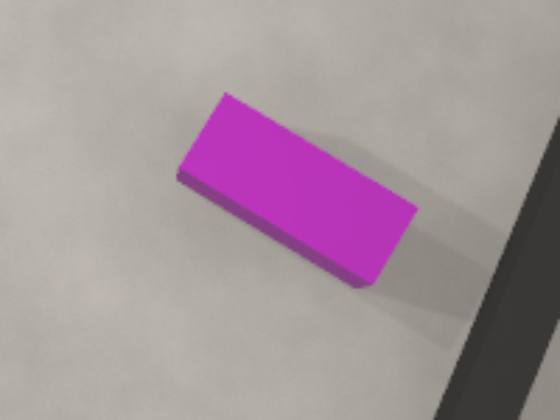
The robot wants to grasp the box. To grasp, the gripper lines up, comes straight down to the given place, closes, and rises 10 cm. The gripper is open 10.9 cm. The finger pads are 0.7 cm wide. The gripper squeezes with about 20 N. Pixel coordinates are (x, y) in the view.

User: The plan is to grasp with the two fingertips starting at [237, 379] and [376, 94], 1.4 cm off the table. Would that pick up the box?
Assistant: Yes.
